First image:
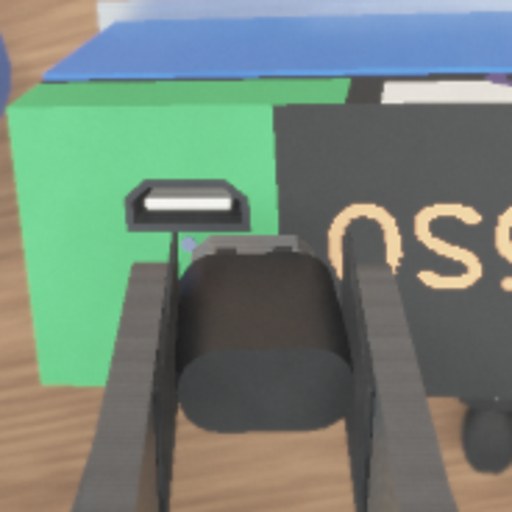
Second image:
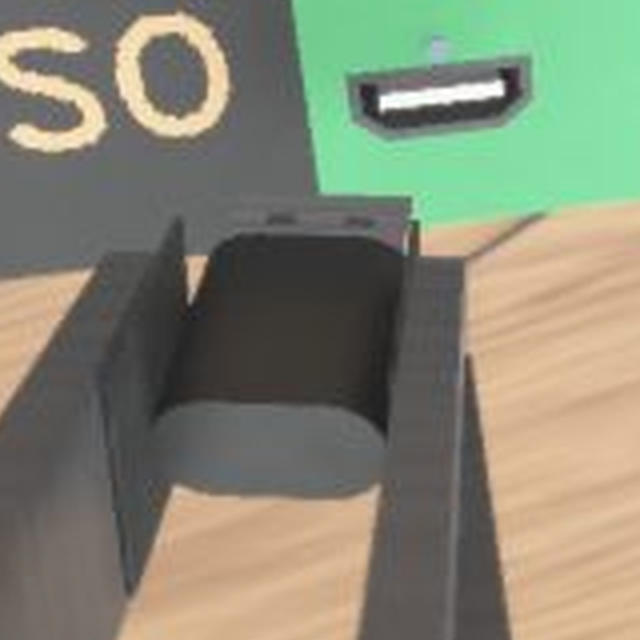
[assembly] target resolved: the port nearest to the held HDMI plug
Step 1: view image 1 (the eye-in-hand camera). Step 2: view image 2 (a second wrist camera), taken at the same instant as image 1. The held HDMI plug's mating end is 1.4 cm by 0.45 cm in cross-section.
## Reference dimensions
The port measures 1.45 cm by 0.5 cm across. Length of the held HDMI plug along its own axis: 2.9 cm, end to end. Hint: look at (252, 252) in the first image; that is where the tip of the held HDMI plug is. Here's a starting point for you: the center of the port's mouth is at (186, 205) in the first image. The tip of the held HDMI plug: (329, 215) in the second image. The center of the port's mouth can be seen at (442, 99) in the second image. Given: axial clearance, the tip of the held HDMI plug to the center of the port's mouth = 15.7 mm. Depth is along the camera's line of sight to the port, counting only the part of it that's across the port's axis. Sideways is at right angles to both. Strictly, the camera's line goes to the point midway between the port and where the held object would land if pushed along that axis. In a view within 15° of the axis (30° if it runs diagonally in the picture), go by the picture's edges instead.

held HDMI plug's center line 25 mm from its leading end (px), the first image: (264, 366)
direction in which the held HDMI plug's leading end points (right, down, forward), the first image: [-0.04, -0.29, 0.96]
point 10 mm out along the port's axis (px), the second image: (456, 157)
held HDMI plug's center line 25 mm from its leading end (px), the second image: (279, 411)
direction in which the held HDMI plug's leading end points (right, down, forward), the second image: [0.02, -0.60, 0.80]
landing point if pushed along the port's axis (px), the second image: (317, 119)
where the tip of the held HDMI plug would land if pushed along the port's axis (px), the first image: (271, 202)
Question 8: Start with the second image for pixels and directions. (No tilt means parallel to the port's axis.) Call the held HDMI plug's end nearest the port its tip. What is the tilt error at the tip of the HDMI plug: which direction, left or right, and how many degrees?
Right, 11°
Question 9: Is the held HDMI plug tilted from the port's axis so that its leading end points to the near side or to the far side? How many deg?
far side, 2°
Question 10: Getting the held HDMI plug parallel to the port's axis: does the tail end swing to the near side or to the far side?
far side
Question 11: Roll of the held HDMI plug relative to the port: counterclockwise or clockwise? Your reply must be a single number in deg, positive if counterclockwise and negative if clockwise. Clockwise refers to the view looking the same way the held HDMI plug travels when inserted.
-4
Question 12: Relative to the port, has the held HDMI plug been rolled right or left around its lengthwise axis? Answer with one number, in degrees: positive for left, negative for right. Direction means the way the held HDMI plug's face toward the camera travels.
-4
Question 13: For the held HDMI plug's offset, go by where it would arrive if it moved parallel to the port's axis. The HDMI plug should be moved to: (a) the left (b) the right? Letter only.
b
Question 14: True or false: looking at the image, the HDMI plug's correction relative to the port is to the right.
True
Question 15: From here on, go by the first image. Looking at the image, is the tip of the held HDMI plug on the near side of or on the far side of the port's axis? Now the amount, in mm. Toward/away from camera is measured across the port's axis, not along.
near side, 5.7 mm
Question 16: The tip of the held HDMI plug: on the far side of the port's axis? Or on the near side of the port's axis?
near side
